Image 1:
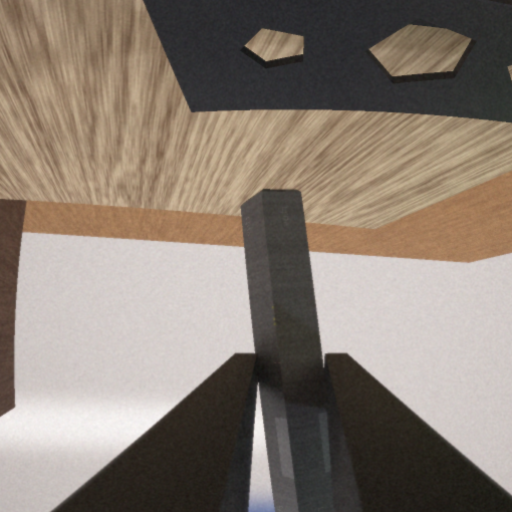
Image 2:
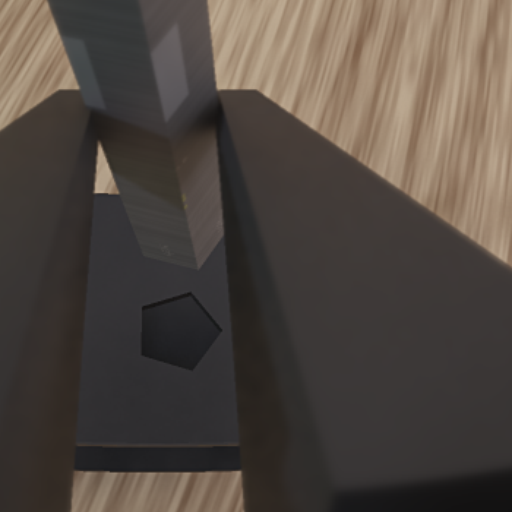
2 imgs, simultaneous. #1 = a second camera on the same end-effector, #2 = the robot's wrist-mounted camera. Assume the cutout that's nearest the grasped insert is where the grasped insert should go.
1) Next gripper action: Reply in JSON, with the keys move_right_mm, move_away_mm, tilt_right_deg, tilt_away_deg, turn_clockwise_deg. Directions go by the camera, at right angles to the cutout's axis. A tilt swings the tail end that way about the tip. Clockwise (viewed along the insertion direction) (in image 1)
{"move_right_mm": -0.2, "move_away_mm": -4.7, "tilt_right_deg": -7, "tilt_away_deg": 3, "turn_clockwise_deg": 0}

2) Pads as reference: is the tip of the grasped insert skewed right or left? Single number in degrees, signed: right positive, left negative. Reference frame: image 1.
-7
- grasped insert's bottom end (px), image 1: (273, 198)
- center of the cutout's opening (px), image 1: (275, 49)
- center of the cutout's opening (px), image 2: (177, 330)
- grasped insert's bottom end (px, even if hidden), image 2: (182, 230)
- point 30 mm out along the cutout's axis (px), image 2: (182, 276)
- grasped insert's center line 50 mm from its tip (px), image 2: (140, 51)
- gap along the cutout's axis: 38 mm
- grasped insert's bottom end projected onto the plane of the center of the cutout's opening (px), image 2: (177, 308)
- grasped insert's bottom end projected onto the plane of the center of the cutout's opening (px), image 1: (275, 60)
